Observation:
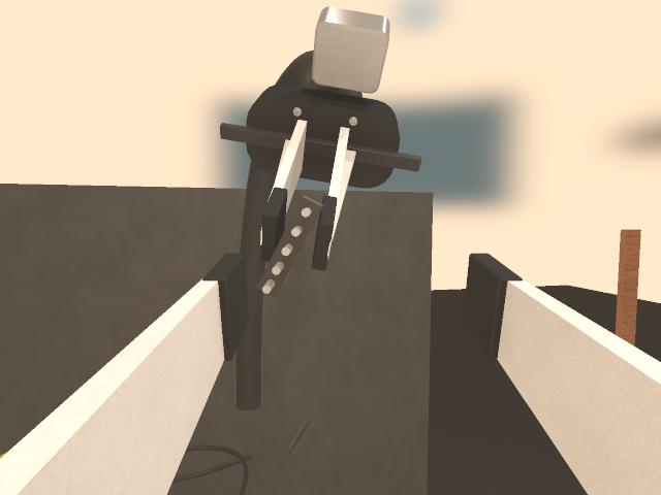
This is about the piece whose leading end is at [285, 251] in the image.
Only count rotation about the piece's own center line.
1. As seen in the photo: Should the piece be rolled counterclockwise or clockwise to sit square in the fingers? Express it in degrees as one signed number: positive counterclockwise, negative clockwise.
18
